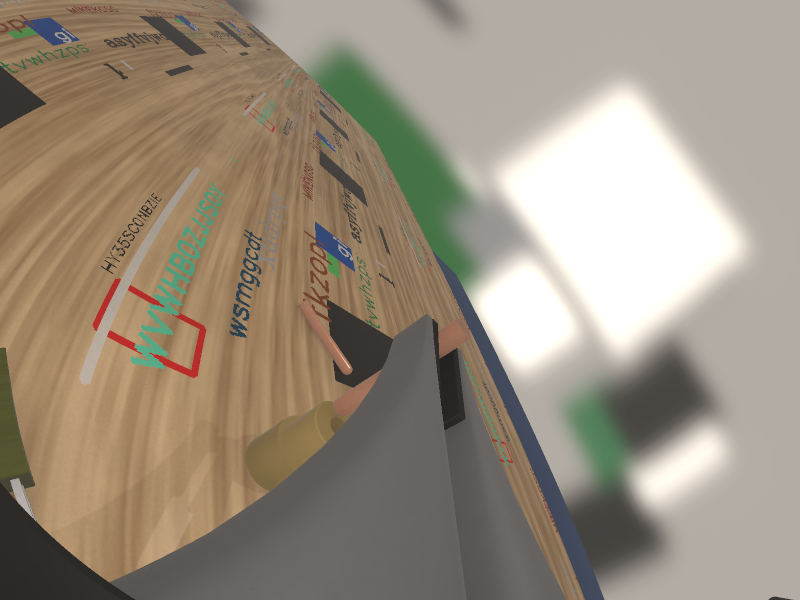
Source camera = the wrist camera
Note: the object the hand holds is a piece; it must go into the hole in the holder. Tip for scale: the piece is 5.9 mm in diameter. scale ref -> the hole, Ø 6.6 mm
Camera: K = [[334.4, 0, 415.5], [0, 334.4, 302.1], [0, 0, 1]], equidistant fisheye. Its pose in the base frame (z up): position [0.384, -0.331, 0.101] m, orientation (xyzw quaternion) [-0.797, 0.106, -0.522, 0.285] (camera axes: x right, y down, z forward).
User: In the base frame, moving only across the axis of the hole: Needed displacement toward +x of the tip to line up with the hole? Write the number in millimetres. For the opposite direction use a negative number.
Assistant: -2.0
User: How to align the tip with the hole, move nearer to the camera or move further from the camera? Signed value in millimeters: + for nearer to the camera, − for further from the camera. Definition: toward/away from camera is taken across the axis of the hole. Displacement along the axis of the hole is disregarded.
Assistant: 2.9
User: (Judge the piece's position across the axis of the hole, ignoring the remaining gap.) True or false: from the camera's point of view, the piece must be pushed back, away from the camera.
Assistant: False
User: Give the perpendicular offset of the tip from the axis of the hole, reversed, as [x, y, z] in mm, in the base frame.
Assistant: [-2.0, -4.9, 0.0]
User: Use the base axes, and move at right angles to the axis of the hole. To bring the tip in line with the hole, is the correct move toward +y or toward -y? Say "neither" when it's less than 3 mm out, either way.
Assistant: -y
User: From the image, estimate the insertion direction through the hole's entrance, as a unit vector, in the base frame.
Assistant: [0.00, 0.00, -1.00]
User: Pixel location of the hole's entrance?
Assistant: (338, 426)
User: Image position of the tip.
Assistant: (336, 410)
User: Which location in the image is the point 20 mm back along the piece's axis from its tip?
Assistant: (386, 379)
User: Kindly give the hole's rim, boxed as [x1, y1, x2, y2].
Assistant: [330, 416, 347, 437]
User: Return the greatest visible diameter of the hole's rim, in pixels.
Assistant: 23
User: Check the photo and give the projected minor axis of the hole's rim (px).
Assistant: 14
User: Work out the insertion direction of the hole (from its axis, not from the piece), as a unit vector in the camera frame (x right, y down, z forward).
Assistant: [-0.77, 0.56, 0.29]
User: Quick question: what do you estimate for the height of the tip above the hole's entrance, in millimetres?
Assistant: 0.1
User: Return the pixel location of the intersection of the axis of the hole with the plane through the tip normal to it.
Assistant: (339, 426)
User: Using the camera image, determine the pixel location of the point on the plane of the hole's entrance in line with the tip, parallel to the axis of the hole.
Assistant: (336, 410)
